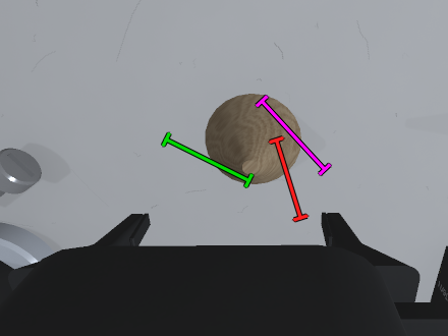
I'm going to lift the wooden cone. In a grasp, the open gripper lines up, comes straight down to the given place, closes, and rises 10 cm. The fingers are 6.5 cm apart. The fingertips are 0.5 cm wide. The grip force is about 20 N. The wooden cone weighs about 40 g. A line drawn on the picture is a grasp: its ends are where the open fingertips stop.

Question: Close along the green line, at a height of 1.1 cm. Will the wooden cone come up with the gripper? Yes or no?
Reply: No
